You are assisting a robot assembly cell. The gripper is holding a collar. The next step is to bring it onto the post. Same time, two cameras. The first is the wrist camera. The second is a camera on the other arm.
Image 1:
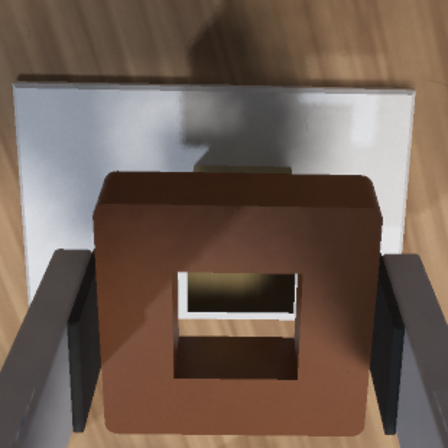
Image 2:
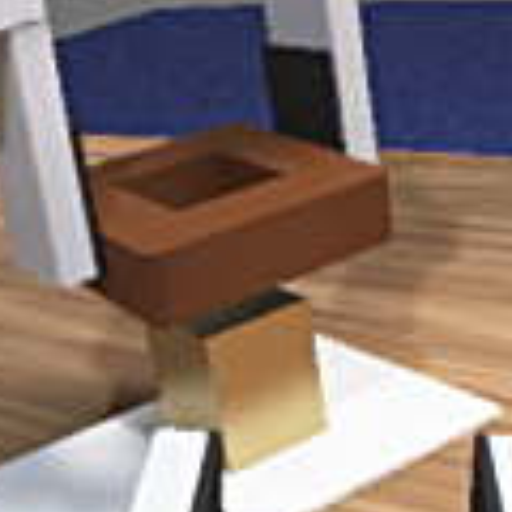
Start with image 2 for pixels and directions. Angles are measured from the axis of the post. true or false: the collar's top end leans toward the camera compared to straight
true
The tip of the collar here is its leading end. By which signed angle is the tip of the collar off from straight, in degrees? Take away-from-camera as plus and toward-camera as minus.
+4°
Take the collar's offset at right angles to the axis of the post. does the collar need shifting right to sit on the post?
yes
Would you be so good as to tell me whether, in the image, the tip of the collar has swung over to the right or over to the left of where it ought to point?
It has swung 2° over to the left.
